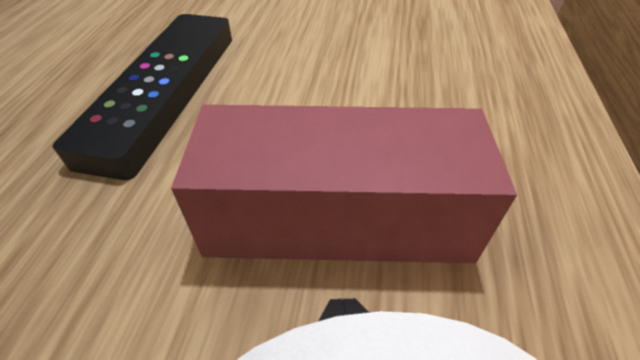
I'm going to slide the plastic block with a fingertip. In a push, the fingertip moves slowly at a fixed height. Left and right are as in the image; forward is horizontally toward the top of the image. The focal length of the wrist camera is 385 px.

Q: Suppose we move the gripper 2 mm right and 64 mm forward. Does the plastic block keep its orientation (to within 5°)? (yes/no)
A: yes

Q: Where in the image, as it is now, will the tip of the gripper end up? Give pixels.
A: (340, 177)

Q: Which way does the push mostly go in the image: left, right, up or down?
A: up

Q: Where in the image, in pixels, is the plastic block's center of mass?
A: (339, 184)

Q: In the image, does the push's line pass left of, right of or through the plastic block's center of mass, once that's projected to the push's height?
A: Through it

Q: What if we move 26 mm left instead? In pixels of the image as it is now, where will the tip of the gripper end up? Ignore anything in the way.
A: (272, 304)

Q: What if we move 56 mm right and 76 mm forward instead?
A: (448, 158)
